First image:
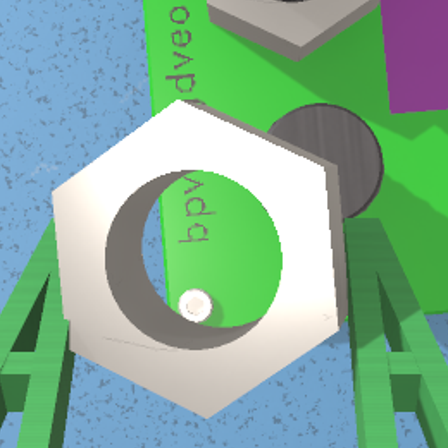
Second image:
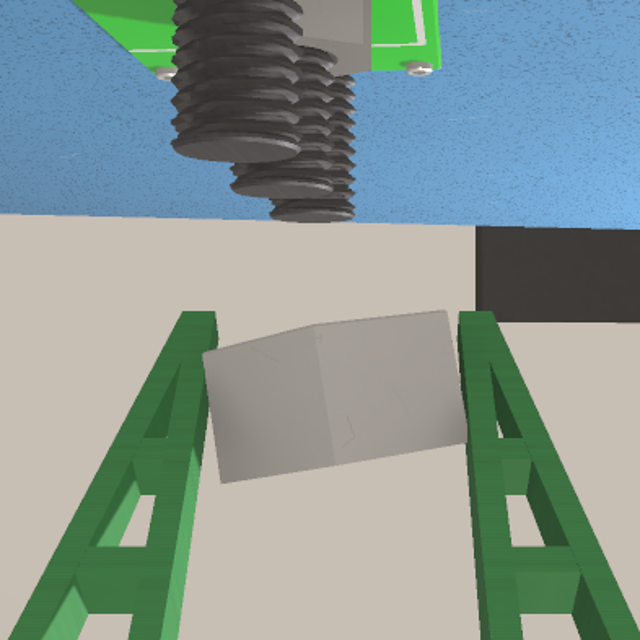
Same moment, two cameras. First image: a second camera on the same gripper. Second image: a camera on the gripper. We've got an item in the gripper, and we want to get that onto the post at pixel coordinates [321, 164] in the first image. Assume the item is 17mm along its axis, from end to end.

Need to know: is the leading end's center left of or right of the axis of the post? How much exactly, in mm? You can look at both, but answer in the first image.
Left, 14.8 mm
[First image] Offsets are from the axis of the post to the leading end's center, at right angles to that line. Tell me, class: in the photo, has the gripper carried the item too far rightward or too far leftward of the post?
It has carried it too far leftward.
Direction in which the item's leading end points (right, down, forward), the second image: [-0.16, -0.98, 0.15]
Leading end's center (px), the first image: [220, 247]
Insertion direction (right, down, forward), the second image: [0.00, -1.00, 0.06]
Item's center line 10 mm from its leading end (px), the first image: [204, 254]
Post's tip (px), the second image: [237, 152]
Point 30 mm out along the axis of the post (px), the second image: [235, 352]
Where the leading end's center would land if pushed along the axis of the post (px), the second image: [332, 135]
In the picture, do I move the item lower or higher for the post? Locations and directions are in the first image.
Move it higher in the picture.
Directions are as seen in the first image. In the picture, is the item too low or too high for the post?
It's too low in the picture.
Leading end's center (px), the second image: [332, 336]
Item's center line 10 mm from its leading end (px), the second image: [344, 409]
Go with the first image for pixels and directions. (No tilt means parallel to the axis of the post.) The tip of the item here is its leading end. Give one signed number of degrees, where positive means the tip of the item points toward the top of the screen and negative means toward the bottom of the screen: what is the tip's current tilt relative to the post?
5
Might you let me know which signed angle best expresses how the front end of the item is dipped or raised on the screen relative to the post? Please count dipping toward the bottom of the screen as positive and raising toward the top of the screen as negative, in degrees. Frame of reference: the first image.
-5°
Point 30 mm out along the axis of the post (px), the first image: [335, 147]
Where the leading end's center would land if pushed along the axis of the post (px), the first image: [225, 247]
